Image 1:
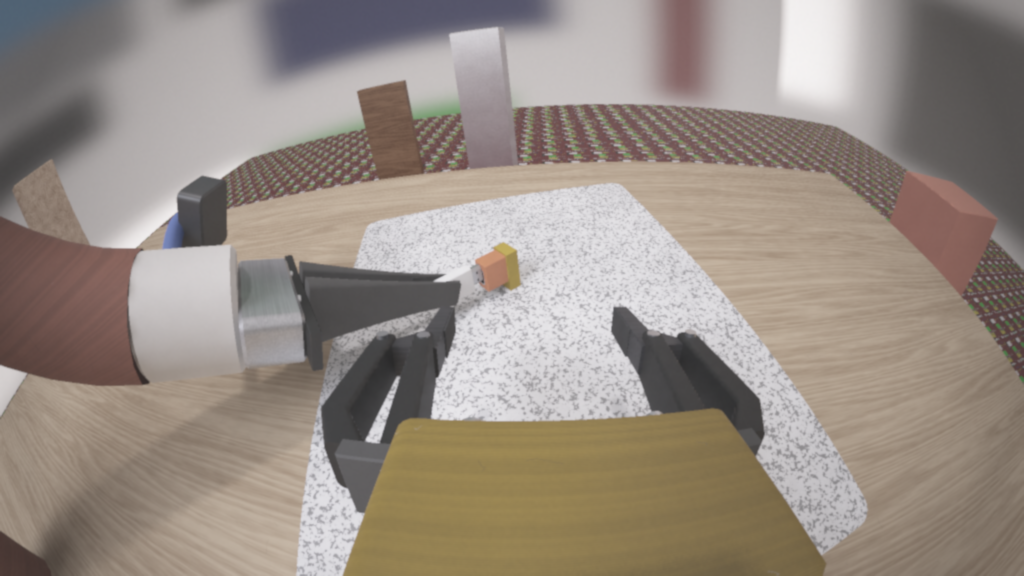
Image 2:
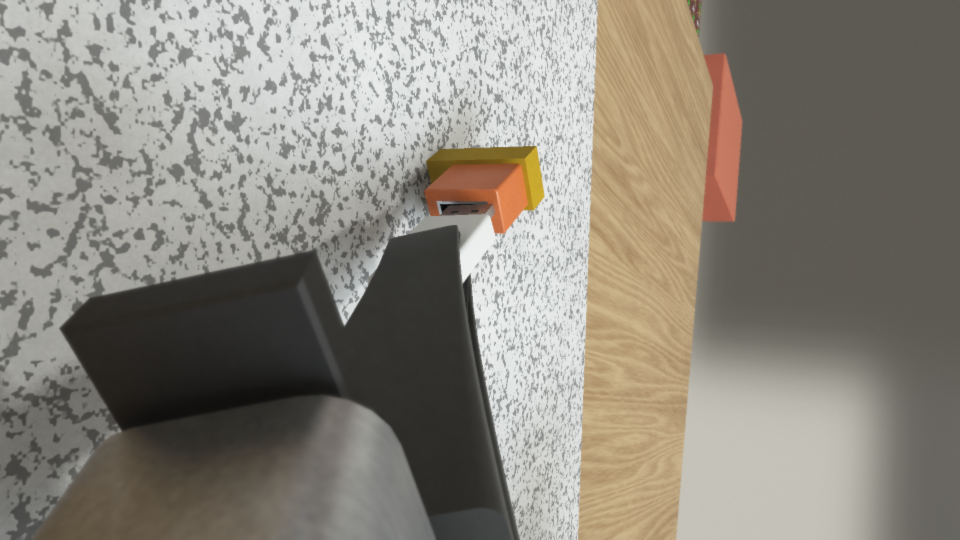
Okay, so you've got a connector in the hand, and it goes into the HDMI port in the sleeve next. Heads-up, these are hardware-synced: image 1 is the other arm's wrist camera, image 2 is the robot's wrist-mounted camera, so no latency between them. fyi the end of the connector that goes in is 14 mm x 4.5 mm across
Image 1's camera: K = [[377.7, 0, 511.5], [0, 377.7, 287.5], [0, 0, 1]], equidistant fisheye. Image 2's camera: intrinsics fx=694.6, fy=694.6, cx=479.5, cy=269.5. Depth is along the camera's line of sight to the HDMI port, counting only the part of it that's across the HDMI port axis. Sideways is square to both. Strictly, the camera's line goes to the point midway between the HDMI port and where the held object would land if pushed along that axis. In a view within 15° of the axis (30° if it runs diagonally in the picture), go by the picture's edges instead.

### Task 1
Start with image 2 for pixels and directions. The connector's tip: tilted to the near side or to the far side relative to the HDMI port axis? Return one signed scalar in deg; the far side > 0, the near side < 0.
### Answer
-0.6

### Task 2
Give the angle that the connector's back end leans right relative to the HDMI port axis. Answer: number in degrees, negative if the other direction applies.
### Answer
2.2

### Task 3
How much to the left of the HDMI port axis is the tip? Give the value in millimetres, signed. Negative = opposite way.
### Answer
-2

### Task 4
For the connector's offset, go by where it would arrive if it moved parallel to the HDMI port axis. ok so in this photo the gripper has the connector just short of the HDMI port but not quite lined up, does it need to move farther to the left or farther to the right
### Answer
farther to the left

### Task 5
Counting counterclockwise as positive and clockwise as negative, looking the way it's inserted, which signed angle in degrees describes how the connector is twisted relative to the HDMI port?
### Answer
2.4°

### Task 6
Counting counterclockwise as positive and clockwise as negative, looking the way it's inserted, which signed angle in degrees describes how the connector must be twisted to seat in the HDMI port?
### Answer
-2.4°

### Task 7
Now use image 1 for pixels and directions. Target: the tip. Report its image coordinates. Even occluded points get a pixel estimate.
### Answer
(480, 272)

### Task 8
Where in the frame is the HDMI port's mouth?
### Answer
(481, 276)

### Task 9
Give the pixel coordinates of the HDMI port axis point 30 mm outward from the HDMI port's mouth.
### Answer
(446, 294)

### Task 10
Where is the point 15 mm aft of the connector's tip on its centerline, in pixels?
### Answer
(463, 281)

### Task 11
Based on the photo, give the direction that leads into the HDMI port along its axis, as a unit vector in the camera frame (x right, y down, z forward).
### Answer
[0.79, -0.44, 0.43]

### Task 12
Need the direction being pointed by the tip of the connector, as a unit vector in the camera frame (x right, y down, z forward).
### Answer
[0.76, -0.45, 0.47]

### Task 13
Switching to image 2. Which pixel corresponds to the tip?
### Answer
(472, 211)

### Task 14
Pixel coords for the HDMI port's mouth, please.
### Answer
(463, 211)

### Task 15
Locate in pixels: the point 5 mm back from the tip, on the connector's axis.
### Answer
(465, 220)

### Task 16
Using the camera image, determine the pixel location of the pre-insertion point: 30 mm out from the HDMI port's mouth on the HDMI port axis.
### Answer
(412, 264)

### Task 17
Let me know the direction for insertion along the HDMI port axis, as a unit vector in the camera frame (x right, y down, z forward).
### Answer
[0.41, -0.50, 0.76]

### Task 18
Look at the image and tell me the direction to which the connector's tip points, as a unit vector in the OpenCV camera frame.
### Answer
[0.38, -0.54, 0.75]

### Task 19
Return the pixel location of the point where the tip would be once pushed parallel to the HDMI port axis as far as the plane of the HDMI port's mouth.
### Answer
(473, 211)

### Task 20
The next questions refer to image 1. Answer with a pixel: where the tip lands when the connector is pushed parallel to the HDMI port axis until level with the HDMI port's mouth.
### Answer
(480, 272)

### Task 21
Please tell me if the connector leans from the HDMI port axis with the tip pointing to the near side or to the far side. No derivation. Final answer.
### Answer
far side

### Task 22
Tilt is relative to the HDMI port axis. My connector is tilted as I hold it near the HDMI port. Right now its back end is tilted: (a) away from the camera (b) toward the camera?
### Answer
b
